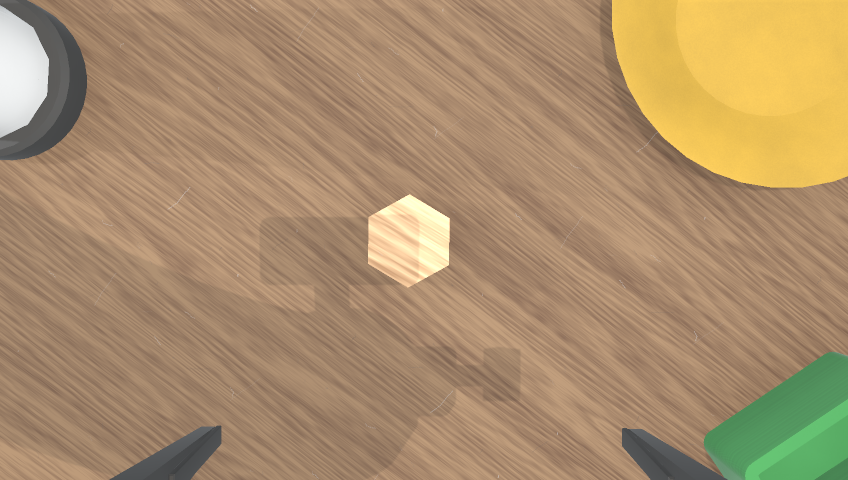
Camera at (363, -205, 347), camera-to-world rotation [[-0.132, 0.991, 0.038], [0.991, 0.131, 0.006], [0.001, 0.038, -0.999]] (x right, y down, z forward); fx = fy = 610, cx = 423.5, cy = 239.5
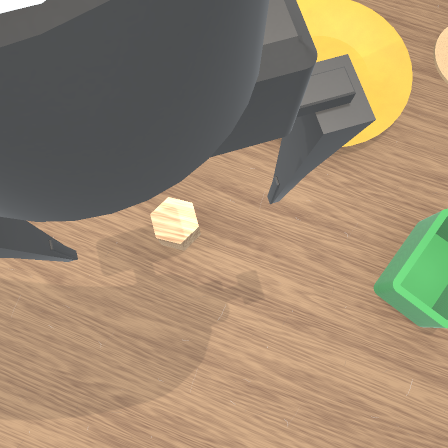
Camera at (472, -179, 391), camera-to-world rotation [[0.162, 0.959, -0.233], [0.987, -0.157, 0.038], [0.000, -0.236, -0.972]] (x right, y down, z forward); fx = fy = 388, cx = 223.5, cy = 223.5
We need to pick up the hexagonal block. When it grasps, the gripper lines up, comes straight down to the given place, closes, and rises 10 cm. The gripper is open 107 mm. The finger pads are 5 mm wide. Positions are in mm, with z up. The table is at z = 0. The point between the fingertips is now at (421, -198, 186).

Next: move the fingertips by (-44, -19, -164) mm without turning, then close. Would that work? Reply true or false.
true

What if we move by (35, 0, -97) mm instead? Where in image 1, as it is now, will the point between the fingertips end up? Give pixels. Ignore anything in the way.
(411, 434)

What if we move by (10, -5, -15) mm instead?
(401, 447)
